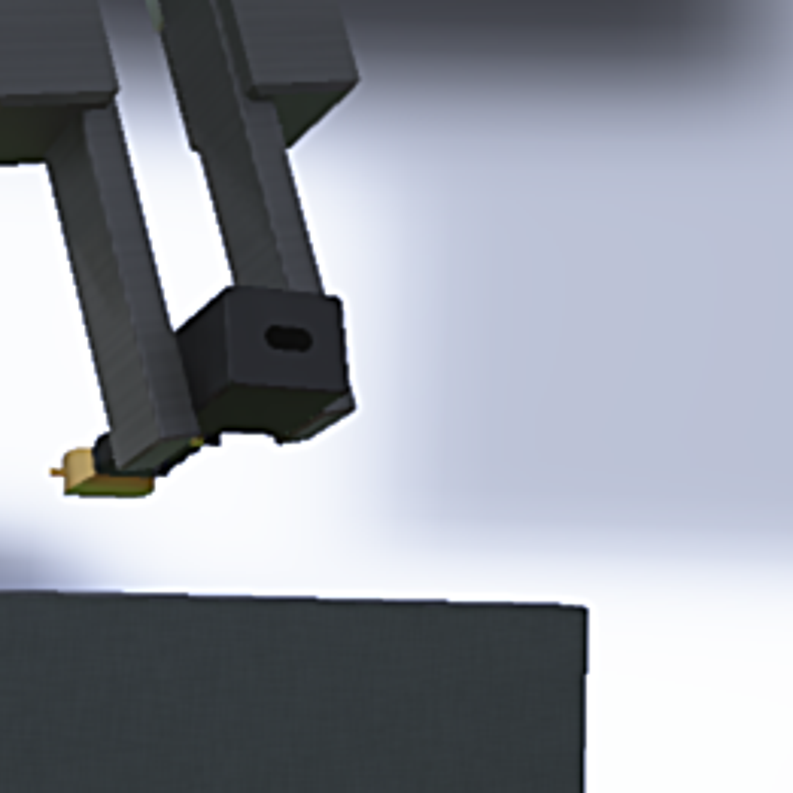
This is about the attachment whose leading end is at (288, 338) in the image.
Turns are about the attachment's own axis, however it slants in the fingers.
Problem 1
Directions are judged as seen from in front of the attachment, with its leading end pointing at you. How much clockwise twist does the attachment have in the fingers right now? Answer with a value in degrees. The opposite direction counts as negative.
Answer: 12
